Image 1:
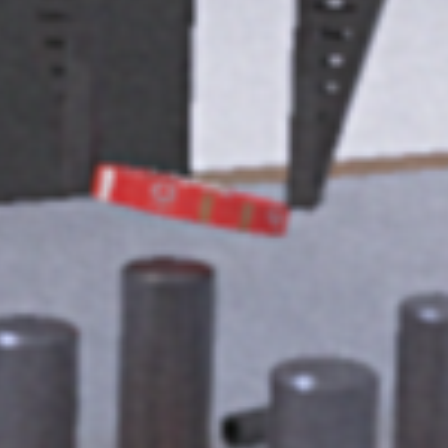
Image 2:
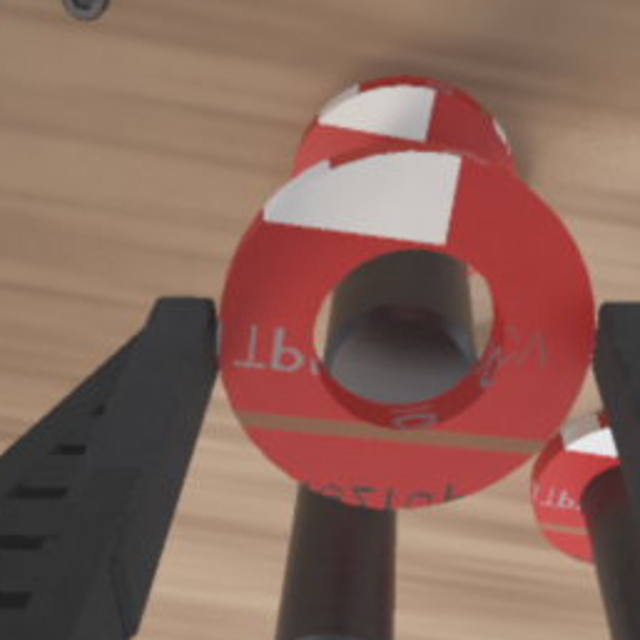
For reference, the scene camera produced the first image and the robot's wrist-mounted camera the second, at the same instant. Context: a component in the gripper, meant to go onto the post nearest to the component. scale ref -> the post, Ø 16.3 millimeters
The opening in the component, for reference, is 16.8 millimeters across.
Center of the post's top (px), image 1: (168, 265)
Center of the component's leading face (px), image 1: (188, 216)
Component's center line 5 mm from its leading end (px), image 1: (195, 187)
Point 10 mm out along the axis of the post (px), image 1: (170, 206)
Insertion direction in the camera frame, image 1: [-0.02, 0.97, 0.23]
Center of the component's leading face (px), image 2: (402, 321)
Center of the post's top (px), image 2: (399, 377)
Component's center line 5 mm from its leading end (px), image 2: (410, 341)
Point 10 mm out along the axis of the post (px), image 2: (398, 439)
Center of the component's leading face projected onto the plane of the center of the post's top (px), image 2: (403, 287)
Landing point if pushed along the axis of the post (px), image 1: (187, 252)
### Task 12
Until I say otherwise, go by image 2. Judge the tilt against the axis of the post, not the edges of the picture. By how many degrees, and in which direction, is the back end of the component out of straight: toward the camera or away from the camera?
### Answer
11°, toward the camera
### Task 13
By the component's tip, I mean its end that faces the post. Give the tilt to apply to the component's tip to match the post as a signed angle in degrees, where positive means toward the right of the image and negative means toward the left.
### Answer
+8°
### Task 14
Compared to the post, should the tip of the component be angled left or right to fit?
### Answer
Right.
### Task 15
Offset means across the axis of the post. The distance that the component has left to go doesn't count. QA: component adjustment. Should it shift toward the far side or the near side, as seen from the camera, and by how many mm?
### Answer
Far side, 11 mm
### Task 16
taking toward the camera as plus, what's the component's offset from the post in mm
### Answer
+11 mm
